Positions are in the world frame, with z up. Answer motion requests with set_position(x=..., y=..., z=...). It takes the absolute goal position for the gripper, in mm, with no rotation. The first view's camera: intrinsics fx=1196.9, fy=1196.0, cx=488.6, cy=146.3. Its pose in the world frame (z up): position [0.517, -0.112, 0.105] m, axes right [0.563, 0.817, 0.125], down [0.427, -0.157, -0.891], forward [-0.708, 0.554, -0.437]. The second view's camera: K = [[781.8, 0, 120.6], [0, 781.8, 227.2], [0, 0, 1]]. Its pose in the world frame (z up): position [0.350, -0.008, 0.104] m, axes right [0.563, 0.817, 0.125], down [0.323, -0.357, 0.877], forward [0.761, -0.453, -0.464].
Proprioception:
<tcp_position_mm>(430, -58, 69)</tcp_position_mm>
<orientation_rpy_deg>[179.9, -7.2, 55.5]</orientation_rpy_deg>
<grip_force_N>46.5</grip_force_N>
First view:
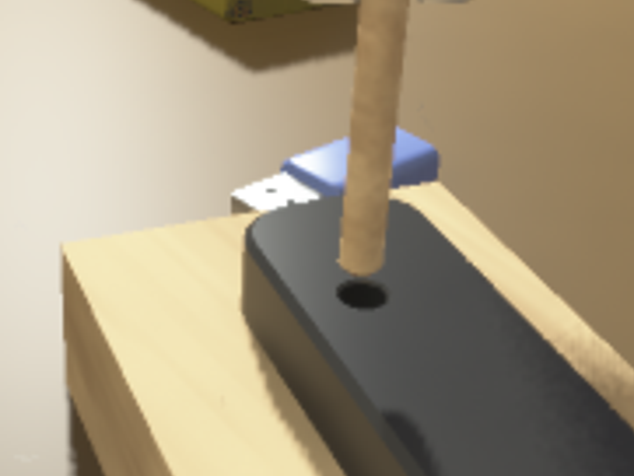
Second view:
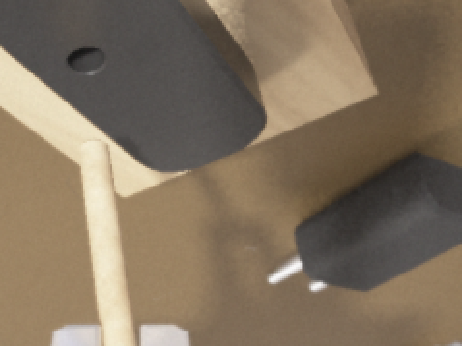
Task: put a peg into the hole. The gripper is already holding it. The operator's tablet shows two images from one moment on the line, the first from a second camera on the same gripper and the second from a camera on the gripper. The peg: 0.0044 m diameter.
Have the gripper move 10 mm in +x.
set_position(x=440, y=-58, z=69)

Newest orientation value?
[179.9, -7.2, 55.5]

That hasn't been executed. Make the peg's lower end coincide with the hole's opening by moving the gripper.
set_position(x=423, y=-53, z=61)
